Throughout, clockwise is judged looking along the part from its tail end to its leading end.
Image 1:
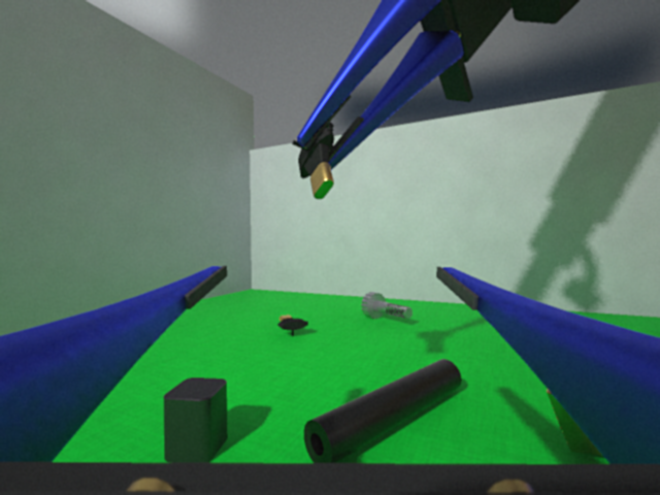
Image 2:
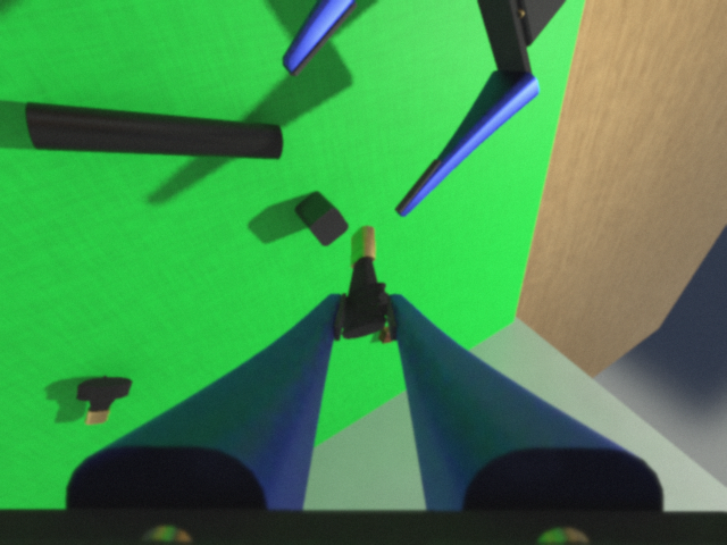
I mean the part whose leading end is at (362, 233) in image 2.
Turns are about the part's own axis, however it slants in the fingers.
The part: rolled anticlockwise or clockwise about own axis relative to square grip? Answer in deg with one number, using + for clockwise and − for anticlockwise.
25.7

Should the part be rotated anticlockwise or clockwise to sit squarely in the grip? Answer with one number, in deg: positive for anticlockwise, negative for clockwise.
25.7
